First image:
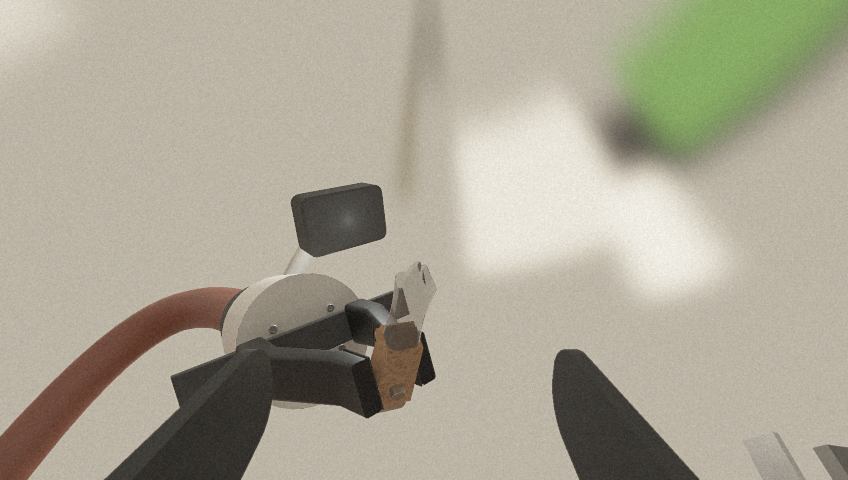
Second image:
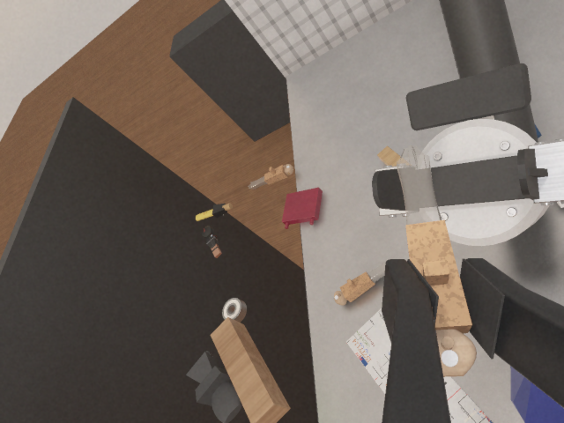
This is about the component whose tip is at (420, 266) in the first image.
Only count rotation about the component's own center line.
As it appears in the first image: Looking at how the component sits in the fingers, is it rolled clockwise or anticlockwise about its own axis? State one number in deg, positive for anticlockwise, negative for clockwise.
-19
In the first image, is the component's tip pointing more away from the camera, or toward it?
Toward
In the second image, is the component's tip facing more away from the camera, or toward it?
Away
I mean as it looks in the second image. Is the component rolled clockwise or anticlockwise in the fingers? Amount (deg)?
19° anticlockwise
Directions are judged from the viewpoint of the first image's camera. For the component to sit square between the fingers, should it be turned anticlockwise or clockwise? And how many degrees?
19° anticlockwise
